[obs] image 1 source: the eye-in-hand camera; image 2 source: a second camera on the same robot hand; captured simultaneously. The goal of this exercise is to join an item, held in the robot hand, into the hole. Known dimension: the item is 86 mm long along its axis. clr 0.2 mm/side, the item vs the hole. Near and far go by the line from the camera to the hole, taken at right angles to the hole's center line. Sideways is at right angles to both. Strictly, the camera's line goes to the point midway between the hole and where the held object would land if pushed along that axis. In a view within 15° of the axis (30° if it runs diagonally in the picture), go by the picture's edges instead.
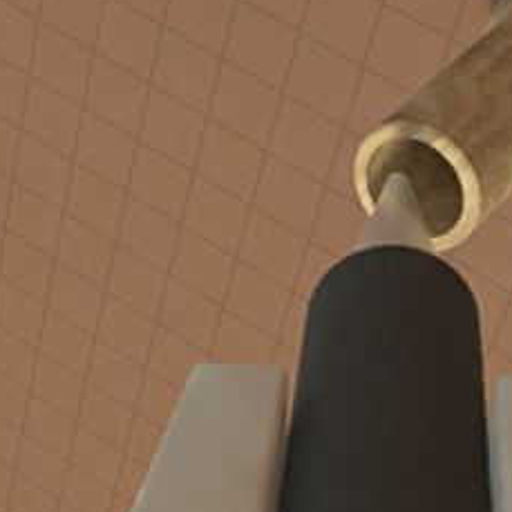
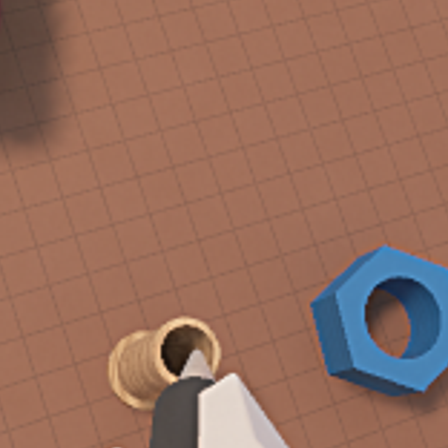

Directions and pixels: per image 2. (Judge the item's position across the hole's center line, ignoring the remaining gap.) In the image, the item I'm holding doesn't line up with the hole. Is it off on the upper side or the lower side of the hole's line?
lower
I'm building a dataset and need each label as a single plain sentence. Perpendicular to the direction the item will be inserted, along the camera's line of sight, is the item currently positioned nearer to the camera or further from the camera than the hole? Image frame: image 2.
It is positioned further from the camera.
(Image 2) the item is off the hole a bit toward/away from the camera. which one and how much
away, 1.1 mm
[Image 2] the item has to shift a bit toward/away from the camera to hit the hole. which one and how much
toward, 1.1 mm
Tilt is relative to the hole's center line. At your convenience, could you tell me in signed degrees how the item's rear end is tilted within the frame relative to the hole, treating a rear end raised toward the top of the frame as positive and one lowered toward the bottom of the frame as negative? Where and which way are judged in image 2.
-15°
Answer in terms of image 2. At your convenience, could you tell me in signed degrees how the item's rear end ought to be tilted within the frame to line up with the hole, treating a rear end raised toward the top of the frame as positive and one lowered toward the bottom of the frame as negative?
+15°
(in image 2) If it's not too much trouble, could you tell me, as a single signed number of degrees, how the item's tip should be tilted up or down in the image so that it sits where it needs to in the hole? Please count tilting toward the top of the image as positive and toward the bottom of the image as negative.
-15°
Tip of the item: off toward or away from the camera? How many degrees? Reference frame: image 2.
Away, 25°
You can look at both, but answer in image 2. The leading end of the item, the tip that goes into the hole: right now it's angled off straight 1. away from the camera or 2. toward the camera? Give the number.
1
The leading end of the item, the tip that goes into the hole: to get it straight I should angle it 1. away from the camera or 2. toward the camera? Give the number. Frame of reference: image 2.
2
